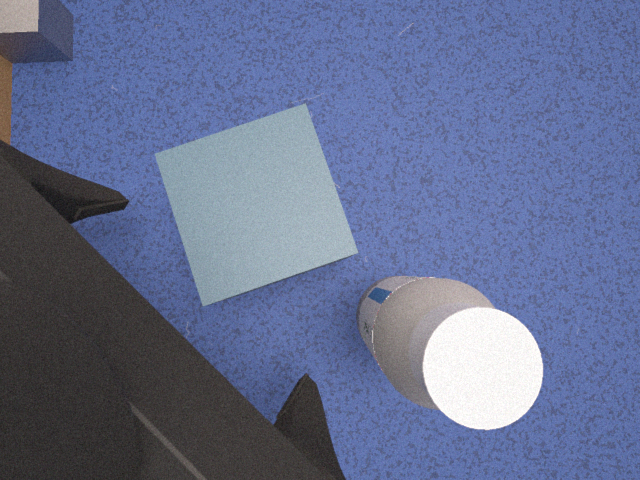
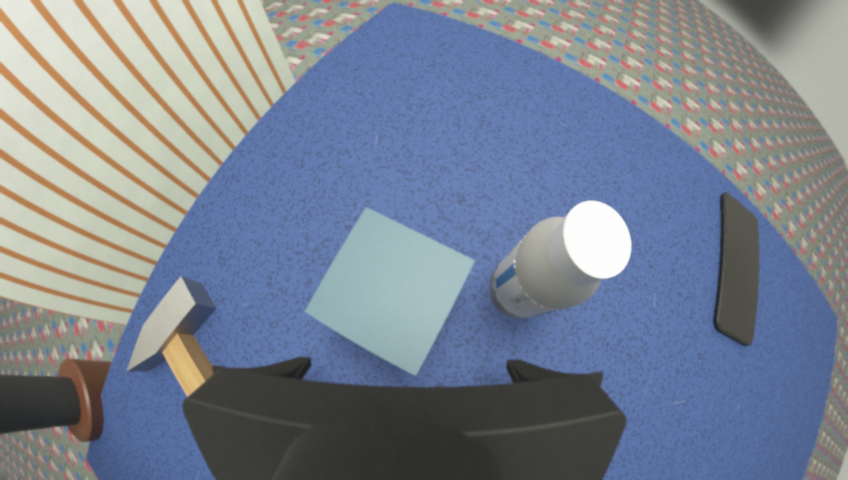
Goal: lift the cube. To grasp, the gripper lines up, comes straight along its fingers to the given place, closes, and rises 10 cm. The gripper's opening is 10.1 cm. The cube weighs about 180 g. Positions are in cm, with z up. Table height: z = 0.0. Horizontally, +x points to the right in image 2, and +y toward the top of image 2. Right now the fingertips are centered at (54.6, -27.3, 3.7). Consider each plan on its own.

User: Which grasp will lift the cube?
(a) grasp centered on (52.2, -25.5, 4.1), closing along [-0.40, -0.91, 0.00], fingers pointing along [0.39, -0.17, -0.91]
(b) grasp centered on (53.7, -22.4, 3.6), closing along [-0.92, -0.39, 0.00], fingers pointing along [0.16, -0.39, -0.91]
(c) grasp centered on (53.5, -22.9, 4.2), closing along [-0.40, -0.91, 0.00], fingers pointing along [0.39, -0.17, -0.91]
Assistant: (c)

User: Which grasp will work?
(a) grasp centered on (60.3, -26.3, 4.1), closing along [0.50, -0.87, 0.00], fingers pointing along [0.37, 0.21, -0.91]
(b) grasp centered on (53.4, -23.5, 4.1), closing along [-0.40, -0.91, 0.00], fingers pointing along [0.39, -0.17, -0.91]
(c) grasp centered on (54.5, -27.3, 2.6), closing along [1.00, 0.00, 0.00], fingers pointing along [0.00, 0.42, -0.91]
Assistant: (b)

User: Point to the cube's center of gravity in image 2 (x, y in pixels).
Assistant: (394, 296)

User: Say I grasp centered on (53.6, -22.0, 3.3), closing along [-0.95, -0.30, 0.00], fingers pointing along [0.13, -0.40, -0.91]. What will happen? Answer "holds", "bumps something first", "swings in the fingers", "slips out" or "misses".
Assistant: slips out

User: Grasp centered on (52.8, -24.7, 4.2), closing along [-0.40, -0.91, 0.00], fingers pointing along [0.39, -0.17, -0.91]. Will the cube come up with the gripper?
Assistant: Yes

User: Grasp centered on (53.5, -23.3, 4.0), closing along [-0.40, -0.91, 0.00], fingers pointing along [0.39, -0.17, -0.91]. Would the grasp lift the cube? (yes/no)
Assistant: yes

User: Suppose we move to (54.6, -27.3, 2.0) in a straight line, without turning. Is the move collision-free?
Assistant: Yes.
